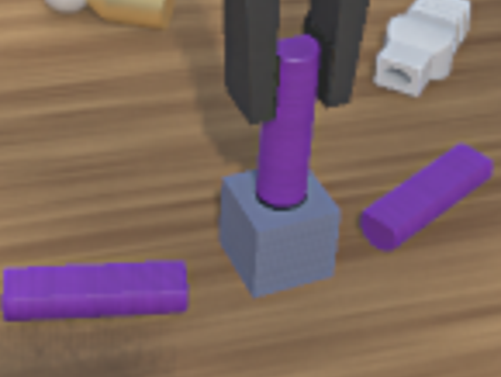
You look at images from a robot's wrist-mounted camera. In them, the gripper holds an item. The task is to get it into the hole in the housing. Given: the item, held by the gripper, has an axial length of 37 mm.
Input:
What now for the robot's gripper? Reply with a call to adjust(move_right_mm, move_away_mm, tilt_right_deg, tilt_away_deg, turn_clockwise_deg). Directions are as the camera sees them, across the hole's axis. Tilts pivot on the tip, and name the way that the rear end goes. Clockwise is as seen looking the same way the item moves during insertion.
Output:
adjust(0.0, 0.0, 0, 0, 0)
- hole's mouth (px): [280, 194]
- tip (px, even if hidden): [281, 191]
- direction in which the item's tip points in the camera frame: [-0.07, 0.85, 0.52]
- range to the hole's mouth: 29.0 cm
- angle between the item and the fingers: 0°
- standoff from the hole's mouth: 0.8 mm
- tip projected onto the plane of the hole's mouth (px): [280, 194]
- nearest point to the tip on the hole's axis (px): [281, 191]
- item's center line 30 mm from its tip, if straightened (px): [290, 74]
